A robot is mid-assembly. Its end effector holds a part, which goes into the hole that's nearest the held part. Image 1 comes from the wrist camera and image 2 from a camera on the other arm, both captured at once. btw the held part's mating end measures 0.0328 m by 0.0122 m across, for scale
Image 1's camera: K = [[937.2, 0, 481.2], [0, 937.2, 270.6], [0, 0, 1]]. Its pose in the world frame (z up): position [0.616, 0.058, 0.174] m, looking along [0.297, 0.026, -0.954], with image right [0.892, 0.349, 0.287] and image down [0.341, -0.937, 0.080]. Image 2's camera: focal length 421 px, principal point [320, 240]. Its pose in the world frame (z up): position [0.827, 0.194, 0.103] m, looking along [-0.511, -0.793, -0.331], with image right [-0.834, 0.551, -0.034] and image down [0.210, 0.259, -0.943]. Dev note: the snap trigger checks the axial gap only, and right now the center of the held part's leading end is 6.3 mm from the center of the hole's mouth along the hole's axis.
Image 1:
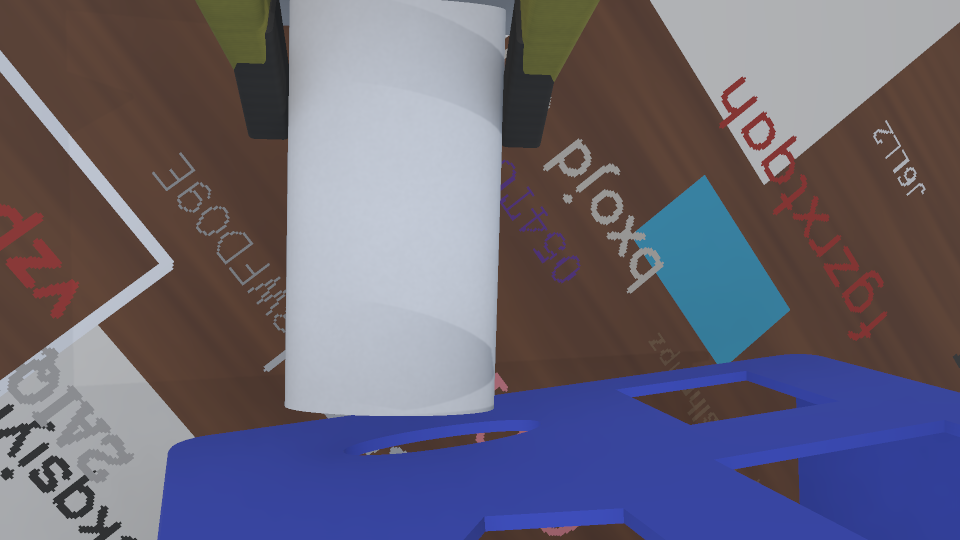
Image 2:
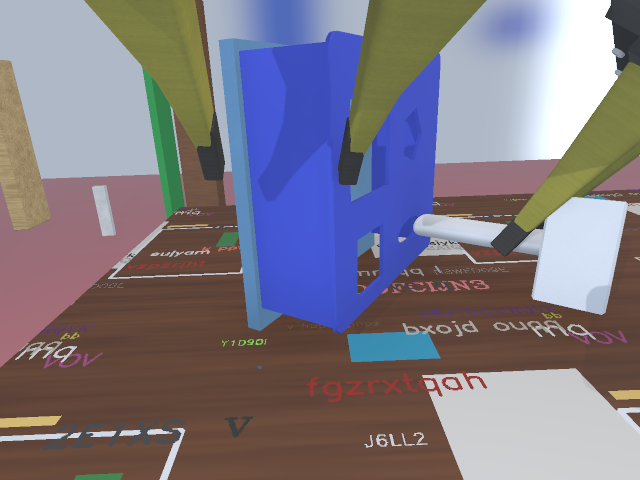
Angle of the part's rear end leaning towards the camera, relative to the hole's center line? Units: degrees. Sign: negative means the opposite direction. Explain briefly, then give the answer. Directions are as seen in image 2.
If it were straight, the part would be seen about 74° from end-on
It's seen about 68° from end-on
Its rear end leans 74 - 68 = 6° nearer to the camera, so its tip points further from the camera
Final answer: 6
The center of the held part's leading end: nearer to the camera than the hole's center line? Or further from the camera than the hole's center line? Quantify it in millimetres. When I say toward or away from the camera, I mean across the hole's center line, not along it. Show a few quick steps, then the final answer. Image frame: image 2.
Image 2: tip at [425, 224], hole at [409, 229]
Image 1: tip at [390, 406], hole at [444, 436]
Let g be the gap along the axis, d the offset away from image 2's camera, and s the offset downward in image 2
s ≈ -3.6 mm
In image 2 it looks 8.5 mm out along the axis: 0.95 g + 0.31 d = 8.5
In image 1 it looks -8.2 mm across the axis (right is positive): -1.0 d + 0.09 s = -8.2
Solving: g = 6.4 mm, d = 7.9 mm
Final answer: Further, 7.9 mm
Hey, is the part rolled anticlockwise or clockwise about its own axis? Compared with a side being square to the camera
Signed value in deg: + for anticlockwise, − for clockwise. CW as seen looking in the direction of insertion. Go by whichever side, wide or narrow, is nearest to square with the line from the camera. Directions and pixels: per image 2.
6
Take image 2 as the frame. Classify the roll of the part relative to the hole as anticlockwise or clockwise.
Clockwise
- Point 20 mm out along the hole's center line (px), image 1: [435, 314]
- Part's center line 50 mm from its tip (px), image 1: [397, 85]
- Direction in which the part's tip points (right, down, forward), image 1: [-0.03, 1.00, 0.08]
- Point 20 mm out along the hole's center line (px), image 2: [445, 233]
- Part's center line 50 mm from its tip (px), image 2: [521, 239]
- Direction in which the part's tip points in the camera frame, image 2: [-0.80, -0.17, 0.58]
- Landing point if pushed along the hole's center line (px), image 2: [414, 223]
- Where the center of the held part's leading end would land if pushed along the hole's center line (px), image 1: [393, 446]
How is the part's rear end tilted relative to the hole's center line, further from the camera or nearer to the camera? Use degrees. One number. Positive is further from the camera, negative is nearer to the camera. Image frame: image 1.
1
